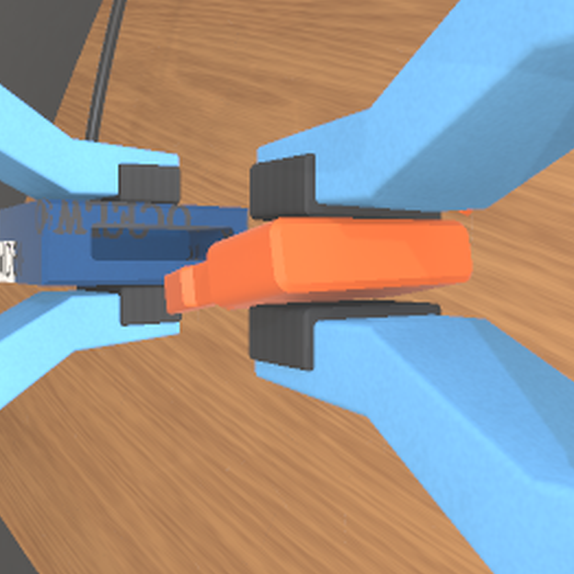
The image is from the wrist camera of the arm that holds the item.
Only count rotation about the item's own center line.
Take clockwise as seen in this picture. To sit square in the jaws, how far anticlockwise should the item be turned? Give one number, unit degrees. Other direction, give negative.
-1.7
